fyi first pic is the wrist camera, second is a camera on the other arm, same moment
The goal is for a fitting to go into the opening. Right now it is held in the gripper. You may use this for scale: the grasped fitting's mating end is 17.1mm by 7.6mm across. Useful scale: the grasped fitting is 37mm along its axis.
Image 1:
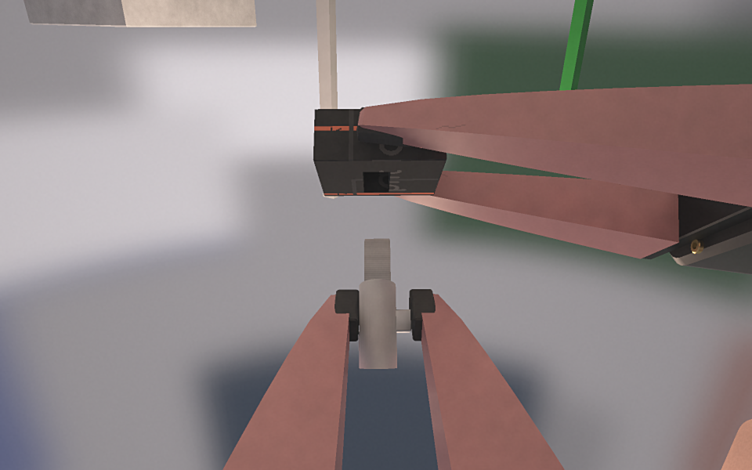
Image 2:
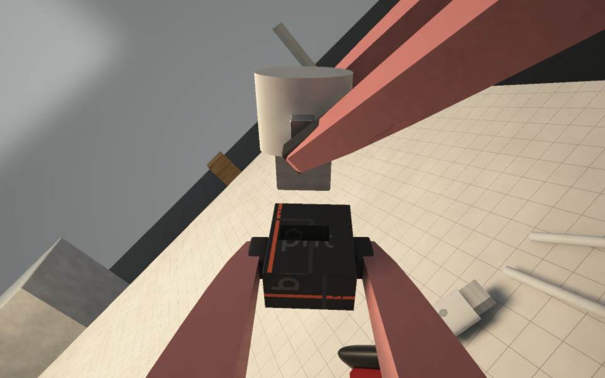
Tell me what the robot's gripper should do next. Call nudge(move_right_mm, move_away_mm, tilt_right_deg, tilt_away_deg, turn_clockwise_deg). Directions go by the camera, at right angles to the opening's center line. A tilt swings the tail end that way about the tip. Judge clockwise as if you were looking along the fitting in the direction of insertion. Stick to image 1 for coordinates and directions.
nudge(0.0, 0.0, 0, 0, 0)

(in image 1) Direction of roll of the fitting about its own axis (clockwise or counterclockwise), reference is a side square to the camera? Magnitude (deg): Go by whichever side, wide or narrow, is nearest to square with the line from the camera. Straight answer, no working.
0°
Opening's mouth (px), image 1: (376, 182)
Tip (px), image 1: (377, 245)
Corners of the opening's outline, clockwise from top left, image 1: (362, 172), (390, 171), (388, 192), (363, 192)
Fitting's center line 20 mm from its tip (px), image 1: (377, 309)
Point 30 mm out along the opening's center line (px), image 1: (377, 274)
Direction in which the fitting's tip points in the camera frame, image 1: [-0.01, -0.97, 0.26]
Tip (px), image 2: (304, 184)
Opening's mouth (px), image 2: (304, 232)
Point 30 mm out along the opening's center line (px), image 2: (303, 159)
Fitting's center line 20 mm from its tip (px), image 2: (303, 128)
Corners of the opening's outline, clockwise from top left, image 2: (280, 224), (329, 225), (329, 241), (278, 240)
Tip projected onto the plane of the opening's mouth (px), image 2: (304, 232)
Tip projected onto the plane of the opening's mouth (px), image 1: (376, 182)

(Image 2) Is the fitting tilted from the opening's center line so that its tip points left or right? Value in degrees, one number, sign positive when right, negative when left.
0
